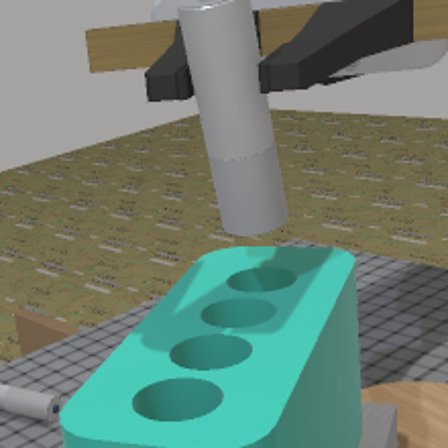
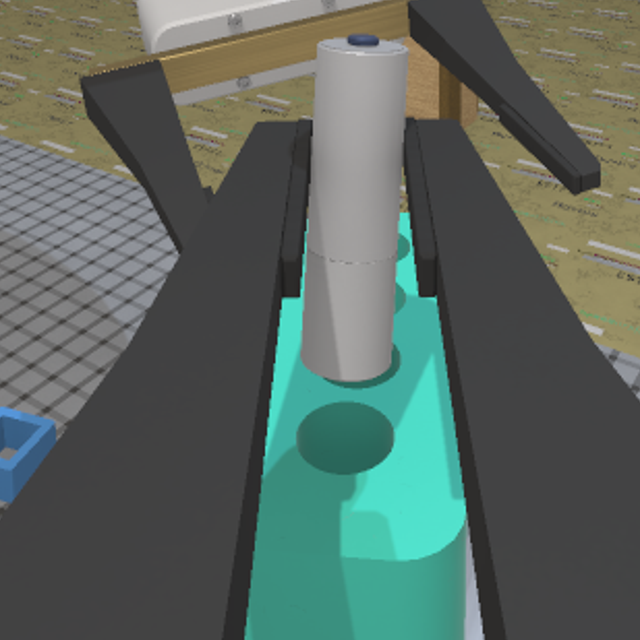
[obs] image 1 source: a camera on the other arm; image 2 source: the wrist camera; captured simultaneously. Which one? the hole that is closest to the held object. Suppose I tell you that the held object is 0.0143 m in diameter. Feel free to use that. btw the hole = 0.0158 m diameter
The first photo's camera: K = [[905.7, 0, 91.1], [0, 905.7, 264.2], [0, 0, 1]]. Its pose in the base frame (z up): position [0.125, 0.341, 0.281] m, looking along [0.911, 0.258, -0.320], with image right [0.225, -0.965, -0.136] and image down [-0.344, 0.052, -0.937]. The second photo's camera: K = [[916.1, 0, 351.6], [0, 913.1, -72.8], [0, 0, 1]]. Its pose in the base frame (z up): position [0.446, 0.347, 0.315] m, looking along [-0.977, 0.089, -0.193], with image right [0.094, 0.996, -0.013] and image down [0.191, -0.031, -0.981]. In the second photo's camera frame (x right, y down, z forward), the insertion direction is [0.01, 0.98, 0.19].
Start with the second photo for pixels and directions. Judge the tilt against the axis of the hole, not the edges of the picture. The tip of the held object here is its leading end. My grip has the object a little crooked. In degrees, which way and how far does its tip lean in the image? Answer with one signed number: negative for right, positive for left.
4°
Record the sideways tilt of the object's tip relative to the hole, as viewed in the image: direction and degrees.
Left, 4°
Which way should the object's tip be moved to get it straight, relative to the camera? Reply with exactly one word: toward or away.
away
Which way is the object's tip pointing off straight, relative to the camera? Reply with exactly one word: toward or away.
toward
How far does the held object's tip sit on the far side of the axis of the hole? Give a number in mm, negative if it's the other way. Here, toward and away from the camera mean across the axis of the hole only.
0.3
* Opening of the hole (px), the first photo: [261, 279]
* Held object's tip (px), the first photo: [255, 222]
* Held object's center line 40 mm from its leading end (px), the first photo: [221, 46]
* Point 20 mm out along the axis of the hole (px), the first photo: [254, 193]
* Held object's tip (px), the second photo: [345, 359]
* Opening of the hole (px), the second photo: [345, 436]
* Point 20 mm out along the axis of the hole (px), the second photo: [343, 324]
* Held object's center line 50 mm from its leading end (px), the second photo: [363, 44]
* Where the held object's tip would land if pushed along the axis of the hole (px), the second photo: [346, 434]
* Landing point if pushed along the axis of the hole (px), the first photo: [260, 279]
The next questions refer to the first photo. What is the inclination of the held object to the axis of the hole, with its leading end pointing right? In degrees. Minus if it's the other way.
5
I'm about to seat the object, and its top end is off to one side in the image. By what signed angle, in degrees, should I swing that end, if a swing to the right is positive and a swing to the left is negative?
5°
